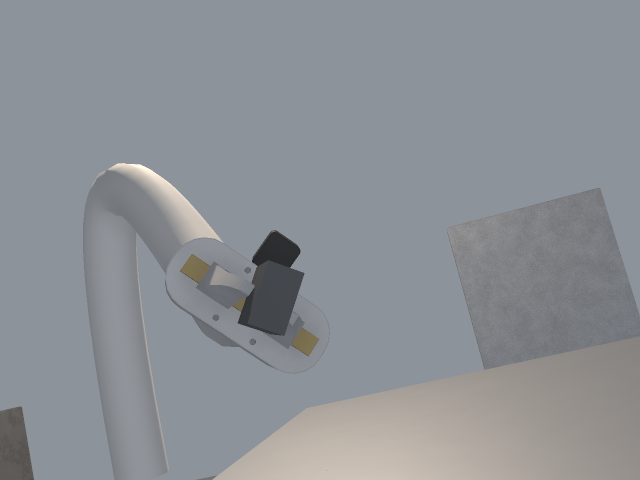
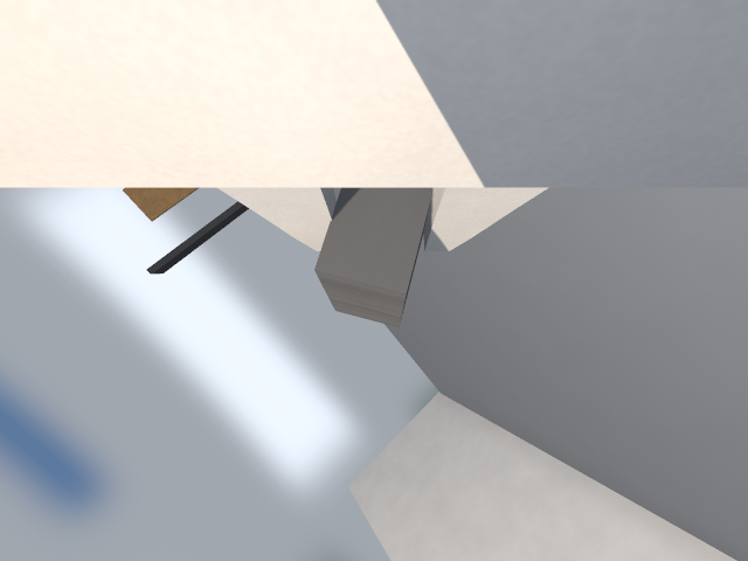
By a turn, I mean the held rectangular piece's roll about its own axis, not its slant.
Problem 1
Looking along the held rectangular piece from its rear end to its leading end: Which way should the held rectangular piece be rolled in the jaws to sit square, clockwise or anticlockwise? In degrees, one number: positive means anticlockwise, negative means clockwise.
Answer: 15.0
